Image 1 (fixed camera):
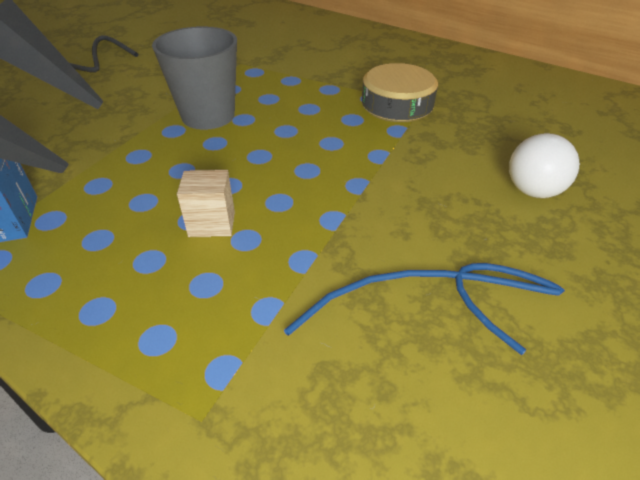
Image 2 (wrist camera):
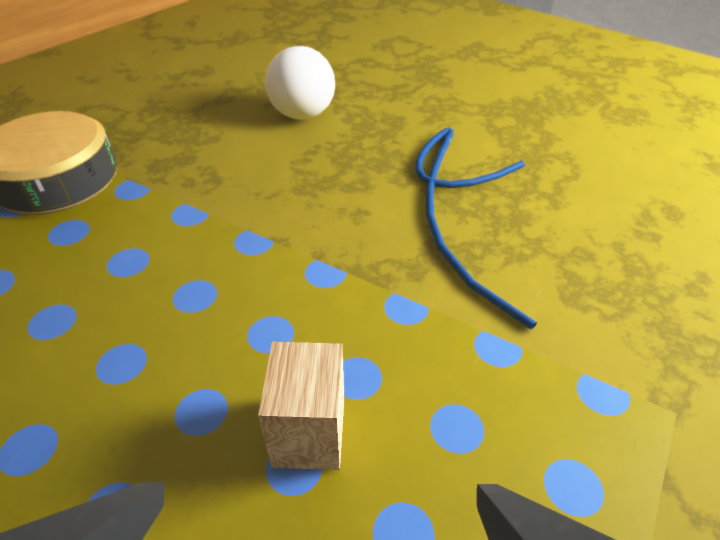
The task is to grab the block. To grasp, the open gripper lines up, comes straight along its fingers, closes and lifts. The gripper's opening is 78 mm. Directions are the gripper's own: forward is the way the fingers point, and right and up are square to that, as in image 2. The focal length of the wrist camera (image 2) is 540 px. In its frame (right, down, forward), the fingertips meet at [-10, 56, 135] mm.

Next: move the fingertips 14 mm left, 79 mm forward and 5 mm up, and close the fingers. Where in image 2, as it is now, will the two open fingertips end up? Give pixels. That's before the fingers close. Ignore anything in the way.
[201, 396] and [398, 397]

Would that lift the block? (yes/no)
no

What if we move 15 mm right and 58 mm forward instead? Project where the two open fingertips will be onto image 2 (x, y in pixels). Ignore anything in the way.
[265, 425] and [483, 427]

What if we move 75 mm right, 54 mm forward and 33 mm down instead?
[434, 524] and [657, 525]

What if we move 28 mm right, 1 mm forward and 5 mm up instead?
[277, 473] and [588, 475]

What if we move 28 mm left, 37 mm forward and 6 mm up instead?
[118, 426] and [363, 427]

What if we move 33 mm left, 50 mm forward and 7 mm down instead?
[121, 451] and [348, 452]
